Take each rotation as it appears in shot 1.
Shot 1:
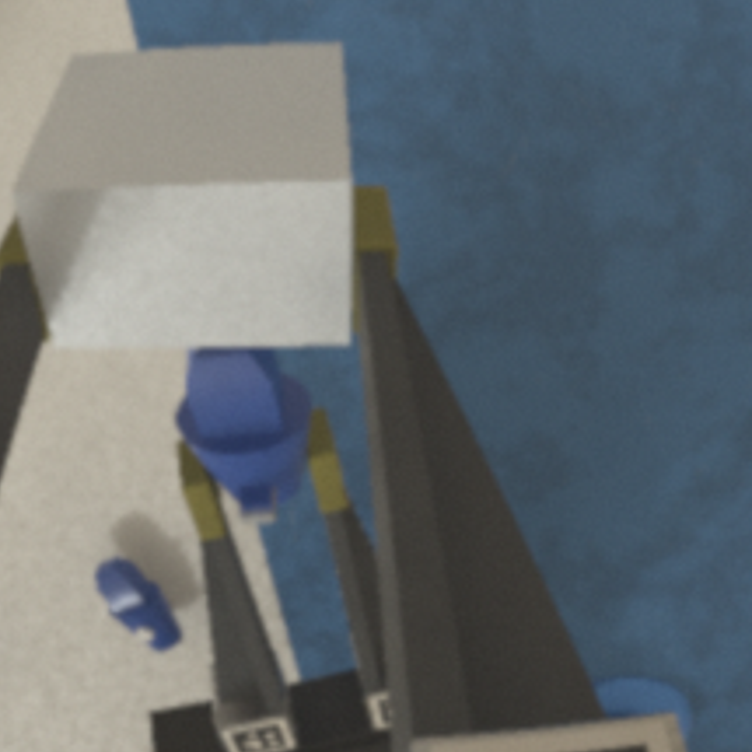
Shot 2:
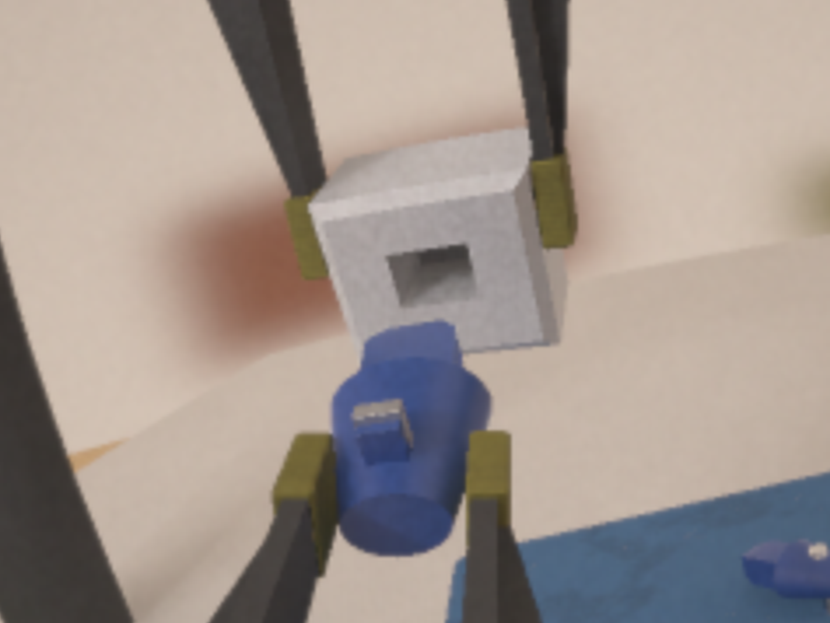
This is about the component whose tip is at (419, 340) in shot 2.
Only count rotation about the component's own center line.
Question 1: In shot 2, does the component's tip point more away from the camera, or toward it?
away
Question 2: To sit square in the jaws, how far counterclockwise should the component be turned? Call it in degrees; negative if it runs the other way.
9
